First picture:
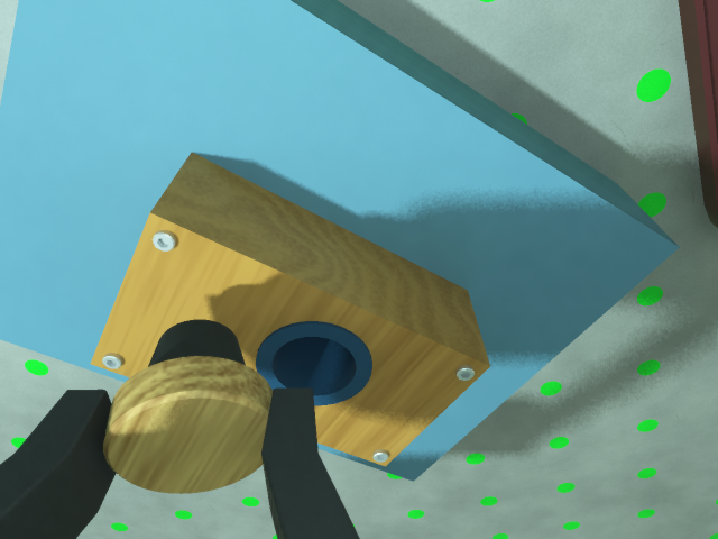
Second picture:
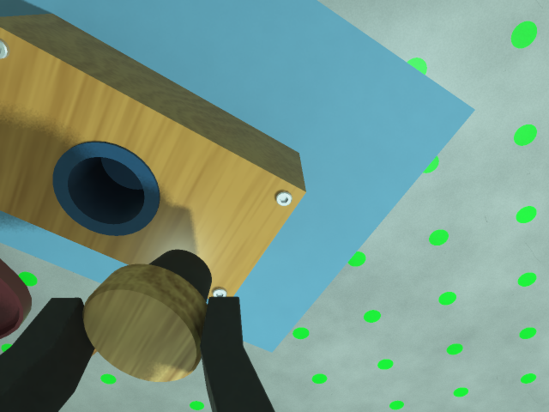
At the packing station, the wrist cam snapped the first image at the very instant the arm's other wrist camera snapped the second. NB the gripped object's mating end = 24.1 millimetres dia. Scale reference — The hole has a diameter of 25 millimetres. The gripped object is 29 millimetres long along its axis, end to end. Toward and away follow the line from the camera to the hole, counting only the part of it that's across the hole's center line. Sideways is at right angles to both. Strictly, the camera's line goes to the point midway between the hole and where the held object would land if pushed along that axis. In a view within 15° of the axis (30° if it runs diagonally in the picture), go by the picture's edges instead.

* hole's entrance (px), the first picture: (314, 367)
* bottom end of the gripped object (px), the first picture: (198, 348)
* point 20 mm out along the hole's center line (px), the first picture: (309, 423)
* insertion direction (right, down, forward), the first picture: [-0.01, -0.58, 0.82]
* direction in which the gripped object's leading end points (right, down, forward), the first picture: [-0.22, -0.60, 0.77]
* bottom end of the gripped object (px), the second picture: (184, 274)
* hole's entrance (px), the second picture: (106, 192)
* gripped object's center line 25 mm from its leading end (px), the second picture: (146, 328)
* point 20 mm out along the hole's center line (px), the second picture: (80, 223)
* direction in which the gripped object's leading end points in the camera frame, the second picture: [0.20, -0.43, 0.88]
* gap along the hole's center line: 15 mm
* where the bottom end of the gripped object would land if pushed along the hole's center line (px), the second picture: (192, 248)
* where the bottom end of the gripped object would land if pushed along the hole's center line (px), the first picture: (212, 309)

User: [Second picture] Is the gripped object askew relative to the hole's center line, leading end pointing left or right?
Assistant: right

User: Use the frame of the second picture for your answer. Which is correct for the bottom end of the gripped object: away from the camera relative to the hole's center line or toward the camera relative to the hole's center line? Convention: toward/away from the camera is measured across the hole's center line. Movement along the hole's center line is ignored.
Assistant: away

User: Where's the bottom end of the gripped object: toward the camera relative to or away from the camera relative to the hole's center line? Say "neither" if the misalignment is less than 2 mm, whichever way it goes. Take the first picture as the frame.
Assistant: toward

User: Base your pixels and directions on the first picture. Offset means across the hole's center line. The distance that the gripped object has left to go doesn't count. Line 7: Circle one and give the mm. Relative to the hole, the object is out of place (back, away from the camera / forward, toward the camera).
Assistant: Forward, toward the camera, 15 mm

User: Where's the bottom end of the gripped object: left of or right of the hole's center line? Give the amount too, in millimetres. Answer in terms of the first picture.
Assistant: left, 31 mm

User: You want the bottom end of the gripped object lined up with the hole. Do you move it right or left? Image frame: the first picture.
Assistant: right
